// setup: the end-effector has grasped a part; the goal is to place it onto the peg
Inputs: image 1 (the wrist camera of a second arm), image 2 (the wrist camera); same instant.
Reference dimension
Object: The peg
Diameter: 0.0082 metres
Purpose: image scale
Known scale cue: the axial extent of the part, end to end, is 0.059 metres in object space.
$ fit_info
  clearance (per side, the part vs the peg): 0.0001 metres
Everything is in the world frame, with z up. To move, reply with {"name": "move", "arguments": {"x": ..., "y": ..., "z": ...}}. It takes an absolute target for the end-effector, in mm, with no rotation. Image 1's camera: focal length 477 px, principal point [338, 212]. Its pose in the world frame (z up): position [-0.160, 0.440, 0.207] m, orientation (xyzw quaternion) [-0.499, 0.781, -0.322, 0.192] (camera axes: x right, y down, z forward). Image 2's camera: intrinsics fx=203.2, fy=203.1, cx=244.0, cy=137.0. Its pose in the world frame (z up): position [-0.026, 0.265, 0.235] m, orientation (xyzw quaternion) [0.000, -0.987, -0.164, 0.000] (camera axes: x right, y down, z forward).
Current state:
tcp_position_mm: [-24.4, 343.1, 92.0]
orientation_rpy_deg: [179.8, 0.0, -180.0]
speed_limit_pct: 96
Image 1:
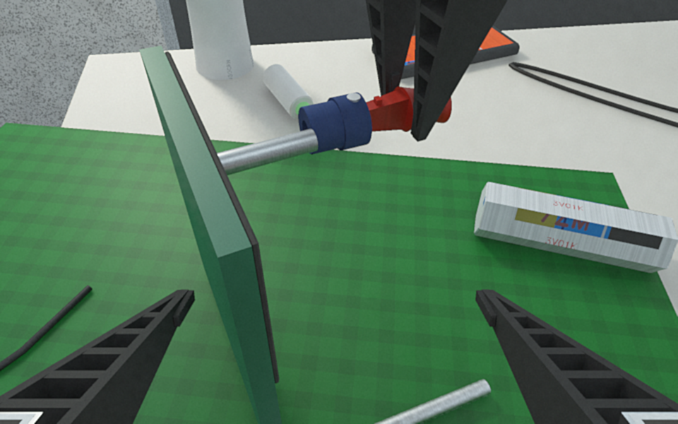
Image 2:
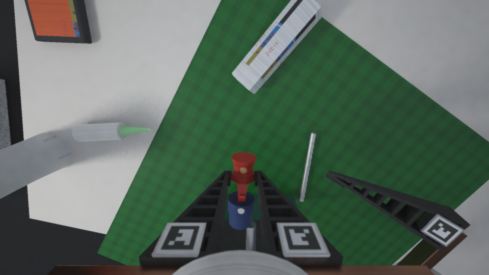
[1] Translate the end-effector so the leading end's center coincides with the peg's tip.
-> {"name": "move", "arguments": {"x": -33.5, "y": 343.7, "z": 94.4}}
